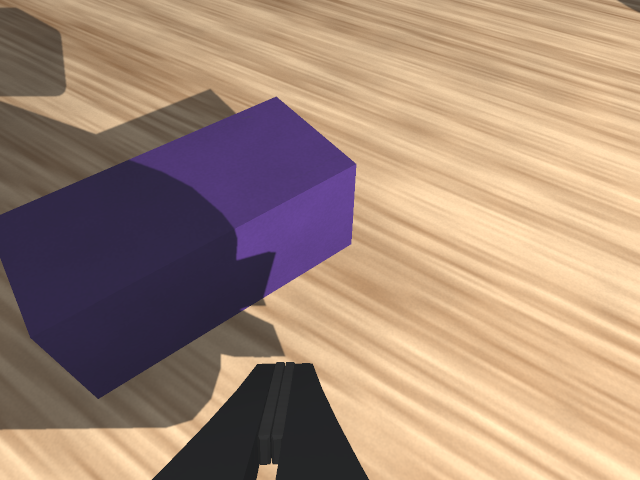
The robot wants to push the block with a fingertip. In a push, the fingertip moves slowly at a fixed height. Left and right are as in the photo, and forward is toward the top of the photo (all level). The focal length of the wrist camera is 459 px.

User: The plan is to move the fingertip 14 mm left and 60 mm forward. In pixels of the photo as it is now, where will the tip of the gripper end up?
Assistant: (253, 200)

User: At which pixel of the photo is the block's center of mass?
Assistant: (195, 234)

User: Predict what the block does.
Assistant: It slides, and turns counterclockwise by about 35° (seen from above).
